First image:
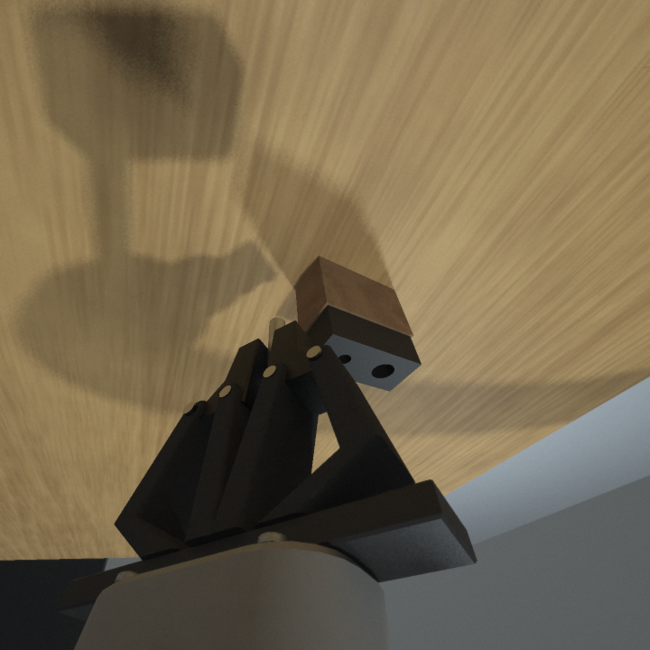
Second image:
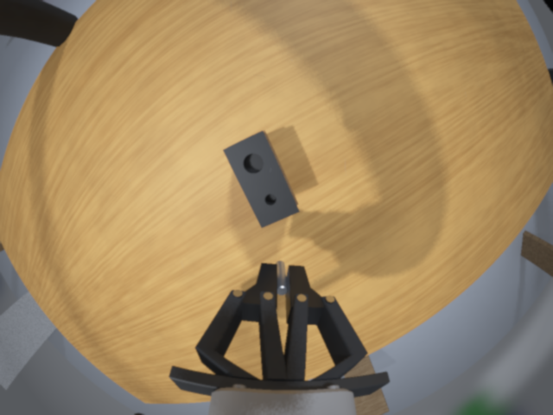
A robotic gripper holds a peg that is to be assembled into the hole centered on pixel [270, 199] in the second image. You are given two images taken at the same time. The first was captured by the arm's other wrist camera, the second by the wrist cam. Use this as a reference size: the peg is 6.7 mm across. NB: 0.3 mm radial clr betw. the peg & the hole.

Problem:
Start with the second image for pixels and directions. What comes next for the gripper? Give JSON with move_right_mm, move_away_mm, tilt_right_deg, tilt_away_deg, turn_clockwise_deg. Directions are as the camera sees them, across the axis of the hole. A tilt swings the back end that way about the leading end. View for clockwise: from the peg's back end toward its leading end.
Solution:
{"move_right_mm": -4.3, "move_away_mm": -44.5, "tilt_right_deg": 0, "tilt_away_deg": -2, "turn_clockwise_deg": 0}
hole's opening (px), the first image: (344, 359)
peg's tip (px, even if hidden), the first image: (277, 322)
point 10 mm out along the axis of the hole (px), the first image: (347, 375)
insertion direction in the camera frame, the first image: [-0.09, -0.70, 0.71]
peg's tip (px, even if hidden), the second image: (279, 264)
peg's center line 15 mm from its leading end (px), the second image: (280, 277)
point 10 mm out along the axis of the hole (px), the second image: (270, 203)
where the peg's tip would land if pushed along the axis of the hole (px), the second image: (279, 261)
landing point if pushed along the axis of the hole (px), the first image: (277, 316)
